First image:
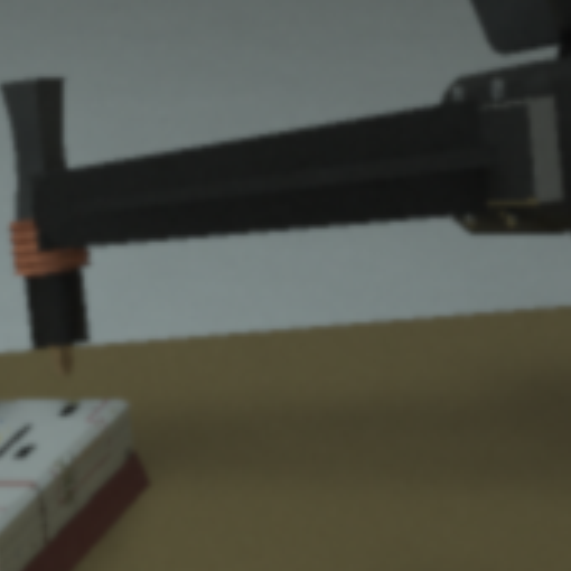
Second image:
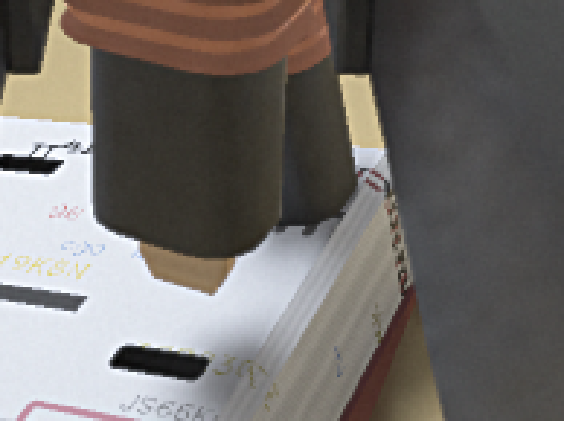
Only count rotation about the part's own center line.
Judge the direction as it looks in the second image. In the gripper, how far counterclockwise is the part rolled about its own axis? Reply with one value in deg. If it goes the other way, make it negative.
-26.5
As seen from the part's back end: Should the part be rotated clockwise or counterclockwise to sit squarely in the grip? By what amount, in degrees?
counterclockwise, 26.5°
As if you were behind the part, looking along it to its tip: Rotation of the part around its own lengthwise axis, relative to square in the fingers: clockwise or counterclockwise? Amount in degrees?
clockwise, 26.5°
